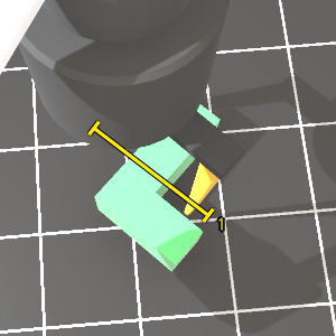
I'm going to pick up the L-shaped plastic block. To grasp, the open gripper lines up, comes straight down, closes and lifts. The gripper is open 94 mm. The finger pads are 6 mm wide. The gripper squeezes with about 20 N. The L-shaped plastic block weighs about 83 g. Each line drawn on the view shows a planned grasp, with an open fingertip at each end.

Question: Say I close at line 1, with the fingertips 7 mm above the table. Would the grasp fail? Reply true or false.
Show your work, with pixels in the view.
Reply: Open fingertips: (94, 128) and (208, 215)
Way in: clear.
The fingers overlap it by 23 mm from their tips.
Width at the pads: 24 mm
Once gripped, the pads press on it head-on.
Weight: about 83 g
Center of mass: (159, 185), 11 mm horizontally from the middle of where it's gripped
The pads can hold that.
Answer: false
